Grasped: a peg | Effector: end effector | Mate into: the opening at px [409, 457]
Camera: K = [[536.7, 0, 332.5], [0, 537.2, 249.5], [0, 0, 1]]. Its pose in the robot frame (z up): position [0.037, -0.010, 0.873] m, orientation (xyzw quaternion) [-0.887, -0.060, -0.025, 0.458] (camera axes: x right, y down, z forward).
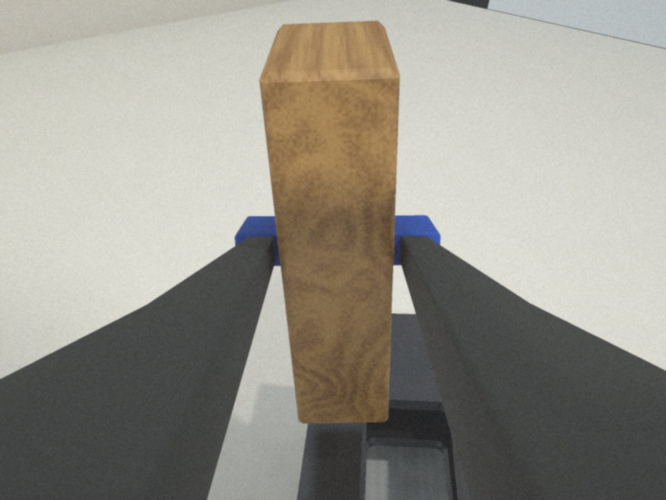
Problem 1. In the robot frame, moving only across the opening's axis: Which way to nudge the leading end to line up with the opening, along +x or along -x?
+x
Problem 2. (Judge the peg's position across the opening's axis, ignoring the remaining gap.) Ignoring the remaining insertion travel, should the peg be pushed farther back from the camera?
No.
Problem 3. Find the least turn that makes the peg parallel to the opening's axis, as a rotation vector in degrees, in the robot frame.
[0, 0, 0]
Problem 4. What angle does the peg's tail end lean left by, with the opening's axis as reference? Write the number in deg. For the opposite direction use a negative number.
0
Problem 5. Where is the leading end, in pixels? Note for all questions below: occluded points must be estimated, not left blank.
(342, 371)
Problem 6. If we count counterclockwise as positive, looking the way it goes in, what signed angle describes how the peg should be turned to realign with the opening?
-5°
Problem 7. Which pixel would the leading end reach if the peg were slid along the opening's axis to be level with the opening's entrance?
(344, 425)
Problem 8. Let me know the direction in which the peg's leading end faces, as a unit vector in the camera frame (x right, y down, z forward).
[0.04, 0.82, 0.57]
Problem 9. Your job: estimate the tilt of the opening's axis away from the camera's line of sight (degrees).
34°
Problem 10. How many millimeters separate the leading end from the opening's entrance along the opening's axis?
21.3 mm
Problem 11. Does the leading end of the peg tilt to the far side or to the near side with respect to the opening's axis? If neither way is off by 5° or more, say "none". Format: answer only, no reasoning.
none
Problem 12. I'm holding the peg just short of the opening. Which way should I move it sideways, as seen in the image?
Right.
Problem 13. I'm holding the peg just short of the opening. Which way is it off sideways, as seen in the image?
Left.
